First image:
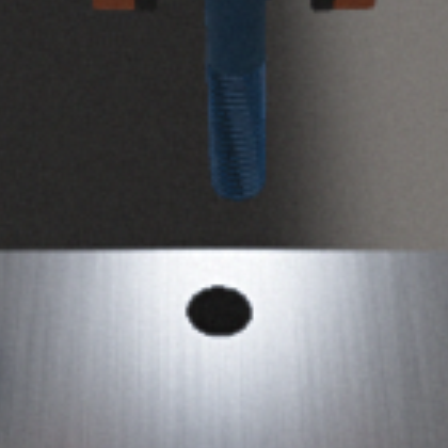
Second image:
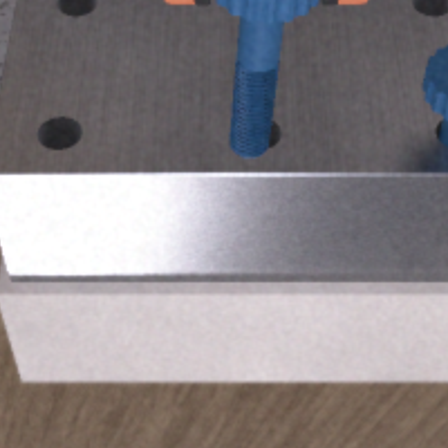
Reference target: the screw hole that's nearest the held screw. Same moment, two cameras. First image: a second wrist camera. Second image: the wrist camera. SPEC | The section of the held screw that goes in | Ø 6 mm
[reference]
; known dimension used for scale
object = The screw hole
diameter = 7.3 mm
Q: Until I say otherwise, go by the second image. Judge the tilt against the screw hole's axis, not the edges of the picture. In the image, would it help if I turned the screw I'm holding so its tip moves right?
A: Yes
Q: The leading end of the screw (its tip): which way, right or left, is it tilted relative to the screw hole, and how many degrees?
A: Left, 3°
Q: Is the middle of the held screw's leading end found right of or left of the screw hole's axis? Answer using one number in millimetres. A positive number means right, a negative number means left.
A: -1.5
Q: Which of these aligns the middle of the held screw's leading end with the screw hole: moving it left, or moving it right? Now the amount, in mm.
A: 1.5 mm right
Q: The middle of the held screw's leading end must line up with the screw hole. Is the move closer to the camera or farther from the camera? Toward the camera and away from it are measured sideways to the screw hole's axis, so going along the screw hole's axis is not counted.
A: farther
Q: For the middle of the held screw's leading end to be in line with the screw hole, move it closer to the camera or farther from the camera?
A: farther
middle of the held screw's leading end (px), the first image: (238, 182)
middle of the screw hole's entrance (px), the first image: (219, 311)
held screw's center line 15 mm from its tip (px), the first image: (236, 77)
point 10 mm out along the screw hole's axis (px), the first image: (222, 250)
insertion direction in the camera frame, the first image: [0.00, 0.64, 0.77]
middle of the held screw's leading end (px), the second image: (249, 144)
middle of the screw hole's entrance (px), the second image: (259, 133)
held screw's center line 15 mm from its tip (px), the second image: (256, 71)
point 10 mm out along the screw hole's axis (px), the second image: (261, 88)
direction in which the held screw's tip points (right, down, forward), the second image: [-0.05, 0.62, 0.78]
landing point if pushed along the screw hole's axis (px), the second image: (247, 183)
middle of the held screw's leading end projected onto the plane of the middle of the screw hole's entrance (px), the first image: (235, 237)
